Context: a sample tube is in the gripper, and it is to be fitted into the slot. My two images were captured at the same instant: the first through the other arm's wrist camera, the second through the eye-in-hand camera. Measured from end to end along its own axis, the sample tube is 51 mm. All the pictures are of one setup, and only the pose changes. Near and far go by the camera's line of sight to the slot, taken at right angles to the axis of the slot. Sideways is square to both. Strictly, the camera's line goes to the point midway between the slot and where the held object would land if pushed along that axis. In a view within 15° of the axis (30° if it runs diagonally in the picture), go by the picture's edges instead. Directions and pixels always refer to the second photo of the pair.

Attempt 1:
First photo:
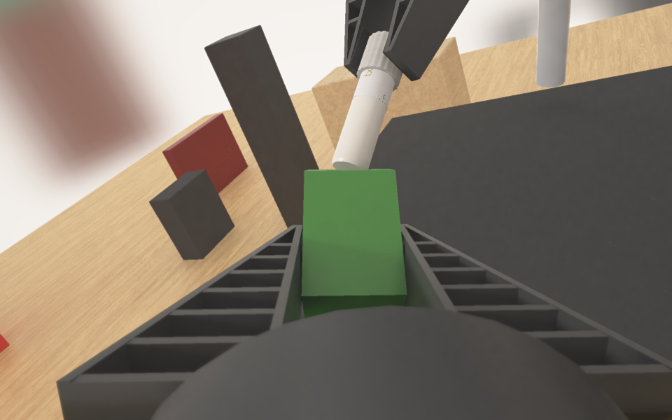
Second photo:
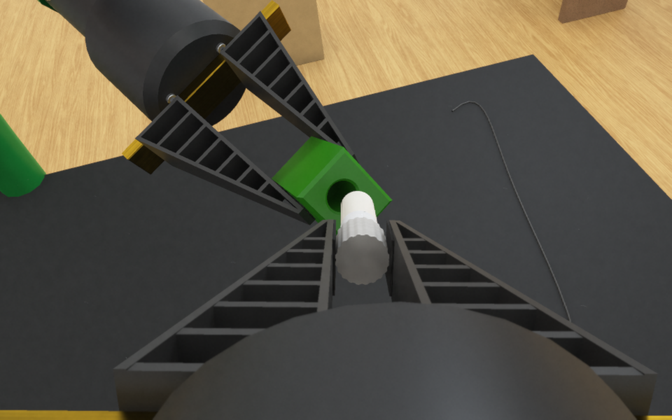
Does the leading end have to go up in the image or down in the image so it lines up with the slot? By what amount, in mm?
0.3 mm up

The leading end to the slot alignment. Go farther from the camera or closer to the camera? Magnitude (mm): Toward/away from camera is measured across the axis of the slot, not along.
2.0 mm closer

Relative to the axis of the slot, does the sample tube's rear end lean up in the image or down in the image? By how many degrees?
14° down

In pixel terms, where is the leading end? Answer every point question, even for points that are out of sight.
(357, 206)

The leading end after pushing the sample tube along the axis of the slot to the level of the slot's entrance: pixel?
(346, 200)

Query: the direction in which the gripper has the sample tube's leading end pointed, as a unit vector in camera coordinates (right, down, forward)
[0.00, -0.31, 0.95]

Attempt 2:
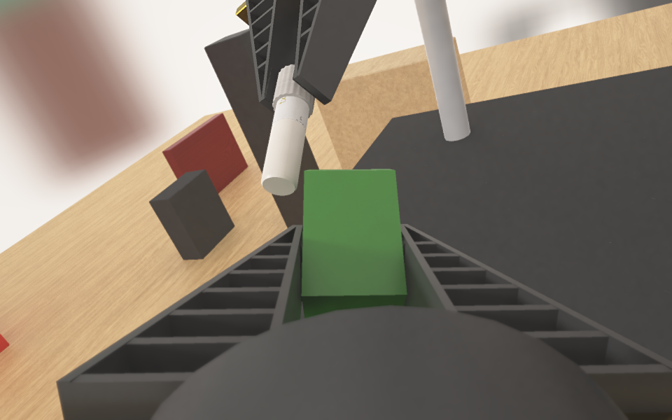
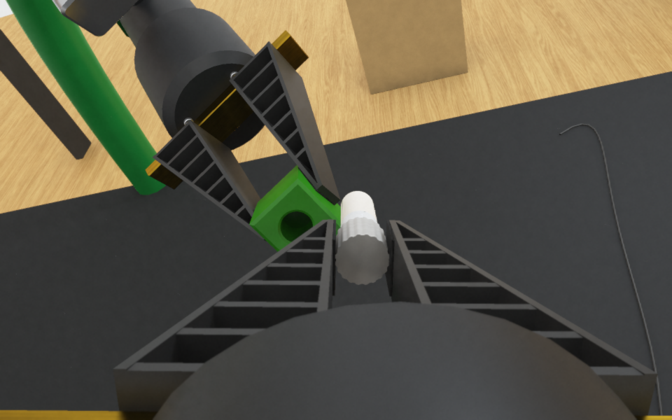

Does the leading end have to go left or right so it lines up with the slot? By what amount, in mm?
23.0 mm left

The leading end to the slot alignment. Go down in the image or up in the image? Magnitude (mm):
10.2 mm down

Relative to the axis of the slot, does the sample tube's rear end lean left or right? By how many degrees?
5° left

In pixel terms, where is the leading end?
(357, 206)

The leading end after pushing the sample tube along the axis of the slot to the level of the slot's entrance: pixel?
(354, 201)

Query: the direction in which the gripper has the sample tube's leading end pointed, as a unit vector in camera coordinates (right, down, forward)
[0.00, -0.31, 0.95]

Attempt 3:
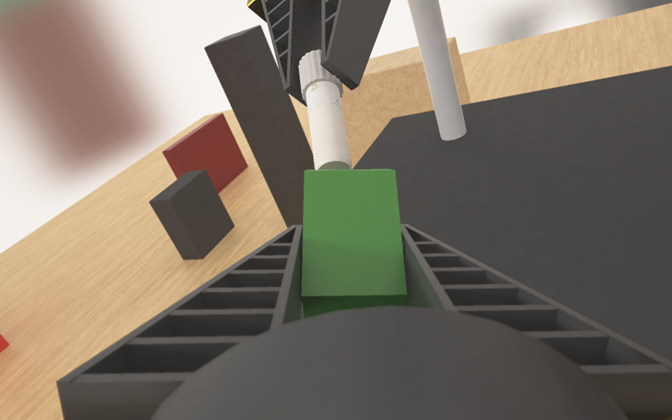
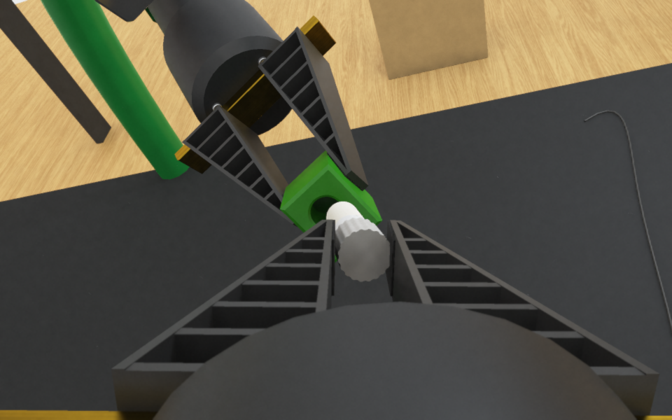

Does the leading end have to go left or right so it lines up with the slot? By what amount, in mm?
5.9 mm left

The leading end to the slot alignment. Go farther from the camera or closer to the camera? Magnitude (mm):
0.6 mm farther

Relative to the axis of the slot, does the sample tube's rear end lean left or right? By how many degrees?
5° right

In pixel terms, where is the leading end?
(342, 217)

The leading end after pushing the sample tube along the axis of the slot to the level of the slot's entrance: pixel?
(341, 209)

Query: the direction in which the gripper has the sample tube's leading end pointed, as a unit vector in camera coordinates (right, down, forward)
[-0.13, -0.20, 0.97]
